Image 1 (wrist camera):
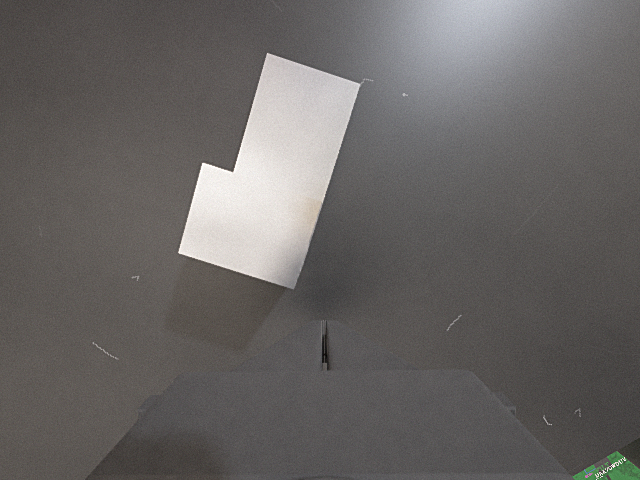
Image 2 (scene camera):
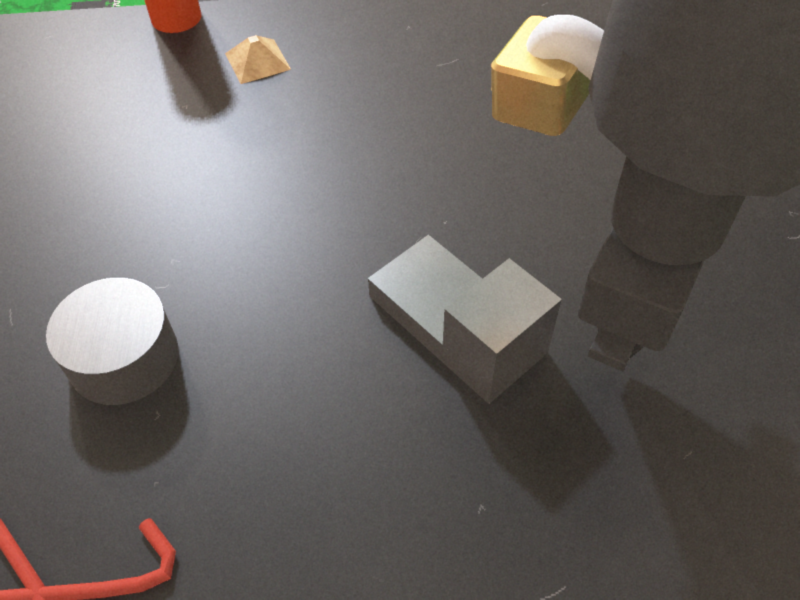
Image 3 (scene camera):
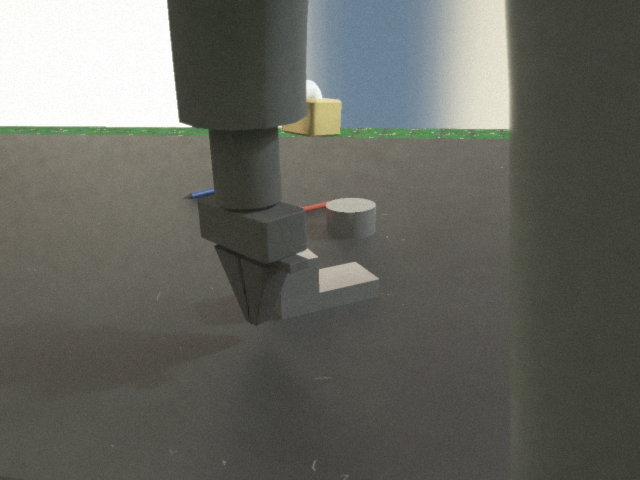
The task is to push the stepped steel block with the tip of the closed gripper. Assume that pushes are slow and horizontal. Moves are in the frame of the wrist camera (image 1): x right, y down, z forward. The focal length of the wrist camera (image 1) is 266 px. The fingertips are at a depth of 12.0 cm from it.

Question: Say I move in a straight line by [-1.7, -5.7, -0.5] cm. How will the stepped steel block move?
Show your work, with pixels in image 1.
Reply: The push goes from [324, 332] to [285, 205].
In image 1, it goes mostly up.
The center of mass is at [276, 190].
The push's line passes through the center of mass.
Pushing up, through the center of mass, slides it with almost no turn.
Answer: It slides along with almost no turn.
